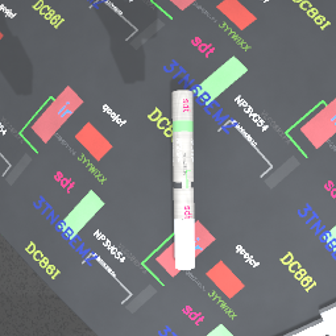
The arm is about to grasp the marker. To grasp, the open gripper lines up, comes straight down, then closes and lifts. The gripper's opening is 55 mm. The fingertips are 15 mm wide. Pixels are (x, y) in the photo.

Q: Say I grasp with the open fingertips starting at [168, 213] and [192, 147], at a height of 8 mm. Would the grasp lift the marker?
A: No.
